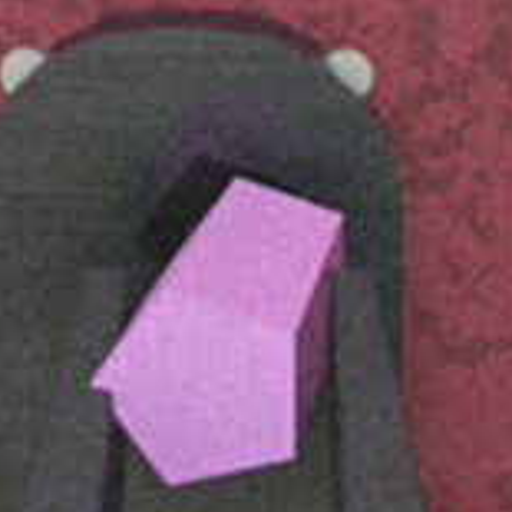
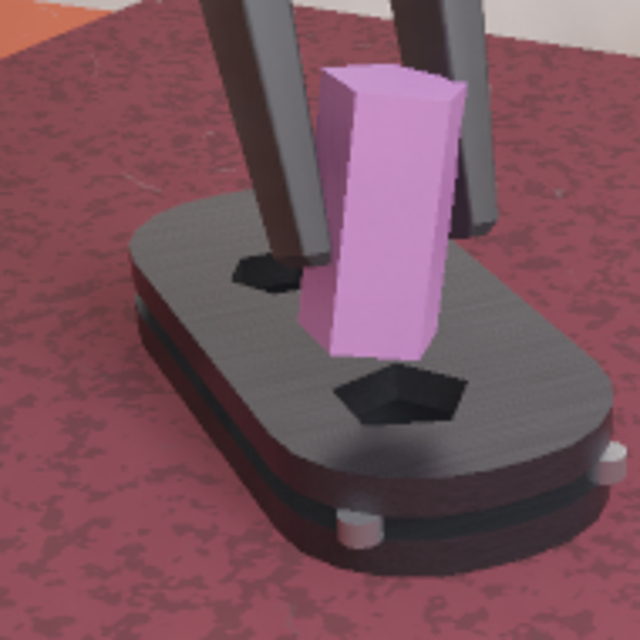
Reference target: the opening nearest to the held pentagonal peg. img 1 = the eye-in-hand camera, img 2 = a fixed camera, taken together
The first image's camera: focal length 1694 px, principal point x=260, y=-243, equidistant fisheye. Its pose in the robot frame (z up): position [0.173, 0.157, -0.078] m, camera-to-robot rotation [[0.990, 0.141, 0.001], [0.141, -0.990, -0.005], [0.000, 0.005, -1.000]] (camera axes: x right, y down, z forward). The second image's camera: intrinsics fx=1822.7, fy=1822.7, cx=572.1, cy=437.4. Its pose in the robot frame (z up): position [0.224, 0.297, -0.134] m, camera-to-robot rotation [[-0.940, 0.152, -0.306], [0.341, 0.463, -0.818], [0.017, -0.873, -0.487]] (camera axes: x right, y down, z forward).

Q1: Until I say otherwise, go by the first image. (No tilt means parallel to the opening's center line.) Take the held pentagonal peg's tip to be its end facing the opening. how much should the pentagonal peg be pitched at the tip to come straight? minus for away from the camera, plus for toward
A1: -2°
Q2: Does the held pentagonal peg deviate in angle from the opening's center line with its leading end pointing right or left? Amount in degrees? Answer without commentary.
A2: 9 degrees right
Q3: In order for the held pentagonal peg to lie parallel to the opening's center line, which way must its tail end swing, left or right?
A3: Right
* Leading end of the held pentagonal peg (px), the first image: x=266, y=264
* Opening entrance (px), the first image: x=224, y=238
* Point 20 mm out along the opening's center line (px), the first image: x=219, y=305
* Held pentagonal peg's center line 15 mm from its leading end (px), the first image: x=236, y=322
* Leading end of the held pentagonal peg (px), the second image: x=369, y=335
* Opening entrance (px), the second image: x=402, y=395
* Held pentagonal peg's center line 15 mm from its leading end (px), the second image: x=383, y=210
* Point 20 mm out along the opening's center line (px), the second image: x=397, y=239
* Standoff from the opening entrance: 8.8 mm
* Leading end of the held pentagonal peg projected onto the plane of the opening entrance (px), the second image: x=372, y=403
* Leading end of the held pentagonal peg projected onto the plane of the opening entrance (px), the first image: x=265, y=236
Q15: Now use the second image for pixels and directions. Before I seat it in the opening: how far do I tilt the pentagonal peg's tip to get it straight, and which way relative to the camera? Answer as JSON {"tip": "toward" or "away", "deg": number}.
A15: {"tip": "away", "deg": 5}
